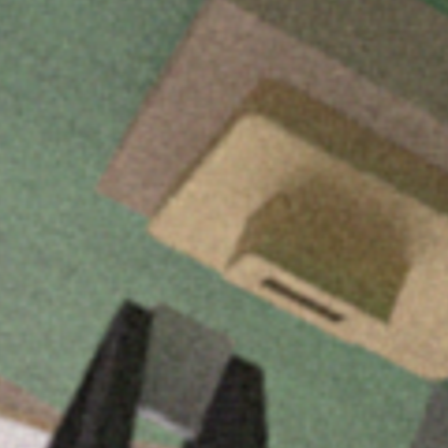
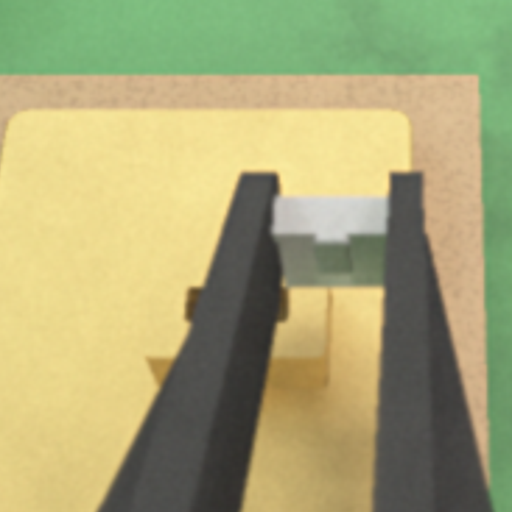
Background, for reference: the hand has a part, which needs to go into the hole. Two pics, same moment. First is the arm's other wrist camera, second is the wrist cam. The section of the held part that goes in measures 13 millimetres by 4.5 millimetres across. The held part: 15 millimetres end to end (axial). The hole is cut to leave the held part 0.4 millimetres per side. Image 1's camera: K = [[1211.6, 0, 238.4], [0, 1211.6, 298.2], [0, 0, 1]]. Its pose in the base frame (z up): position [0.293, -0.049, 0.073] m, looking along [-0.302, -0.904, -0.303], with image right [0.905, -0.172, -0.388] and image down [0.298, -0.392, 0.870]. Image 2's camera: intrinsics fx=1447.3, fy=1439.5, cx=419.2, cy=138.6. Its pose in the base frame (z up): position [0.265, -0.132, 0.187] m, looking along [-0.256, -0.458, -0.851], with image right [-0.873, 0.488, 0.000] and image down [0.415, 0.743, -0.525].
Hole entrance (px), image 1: [302, 300]
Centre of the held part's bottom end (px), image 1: [193, 322]
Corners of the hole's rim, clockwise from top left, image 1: [257, 283], [268, 276], [348, 318], [335, 324]
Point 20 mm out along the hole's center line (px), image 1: [251, 420]
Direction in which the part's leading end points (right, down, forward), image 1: [0.39, -0.87, 0.30]
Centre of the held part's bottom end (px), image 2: [337, 272]
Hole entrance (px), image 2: [237, 304]
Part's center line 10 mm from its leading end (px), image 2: [333, 235]
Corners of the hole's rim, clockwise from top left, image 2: [186, 286], [290, 286], [288, 322], [183, 322]
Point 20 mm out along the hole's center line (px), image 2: [219, 233]
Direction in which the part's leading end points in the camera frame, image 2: [0.00, 0.53, 0.85]
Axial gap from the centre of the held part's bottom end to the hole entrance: 11.0 mm
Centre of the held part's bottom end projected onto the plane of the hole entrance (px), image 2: [341, 310]
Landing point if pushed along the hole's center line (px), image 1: [223, 257]

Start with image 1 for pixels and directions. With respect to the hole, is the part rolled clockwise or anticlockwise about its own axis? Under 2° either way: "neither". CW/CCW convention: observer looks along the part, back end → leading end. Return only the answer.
neither

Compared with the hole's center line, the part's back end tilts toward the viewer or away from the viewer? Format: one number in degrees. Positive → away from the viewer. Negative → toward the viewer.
0

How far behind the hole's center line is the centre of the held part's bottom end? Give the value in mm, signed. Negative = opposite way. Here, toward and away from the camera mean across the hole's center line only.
-3.5

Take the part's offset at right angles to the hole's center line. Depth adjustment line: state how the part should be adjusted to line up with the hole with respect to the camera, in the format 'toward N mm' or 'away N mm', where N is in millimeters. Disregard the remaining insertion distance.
away 3.5 mm

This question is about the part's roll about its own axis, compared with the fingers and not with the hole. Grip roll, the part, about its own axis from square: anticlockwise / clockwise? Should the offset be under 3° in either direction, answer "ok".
ok
